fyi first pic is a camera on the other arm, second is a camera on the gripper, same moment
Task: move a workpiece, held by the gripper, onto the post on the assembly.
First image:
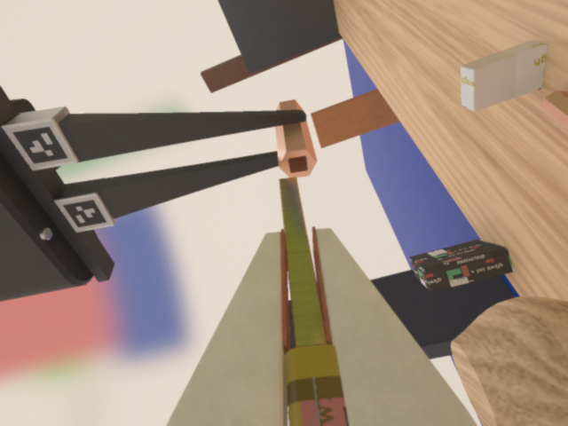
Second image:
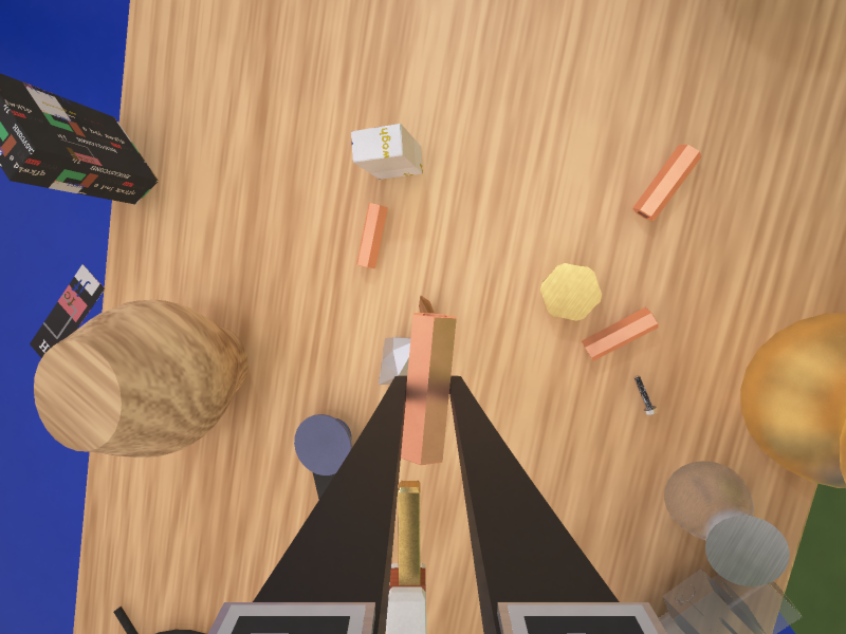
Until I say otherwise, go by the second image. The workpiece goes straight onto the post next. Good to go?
Not yet. Tilt the workpiece's rear end 5 deg left, pivoting on its leading end. Roll it 3 deg counterclockwise, as seen from its rear end. Move the workpiece 3.7 mm left and 4.4 mm to the near side. Then push it straight on.
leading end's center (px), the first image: [298, 164]
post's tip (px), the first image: [288, 183]
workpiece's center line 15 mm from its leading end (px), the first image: [294, 143]
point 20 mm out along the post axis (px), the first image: [284, 157]
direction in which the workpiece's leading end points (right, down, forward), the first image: [0.05, 0.69, -0.73]
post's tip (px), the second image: [409, 483]
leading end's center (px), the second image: [422, 456]
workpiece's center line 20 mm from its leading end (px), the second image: [428, 390]
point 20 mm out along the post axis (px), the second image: [409, 416]
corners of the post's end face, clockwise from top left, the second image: [400, 479], [418, 479], [418, 488], [399, 488]
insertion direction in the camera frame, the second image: [0.00, 1.00, 0.09]
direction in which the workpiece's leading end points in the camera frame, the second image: [-0.09, 0.99, 0.09]
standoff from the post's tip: 6.5 mm
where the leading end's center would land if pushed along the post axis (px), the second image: [422, 476]
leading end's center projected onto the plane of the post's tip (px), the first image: [300, 173]
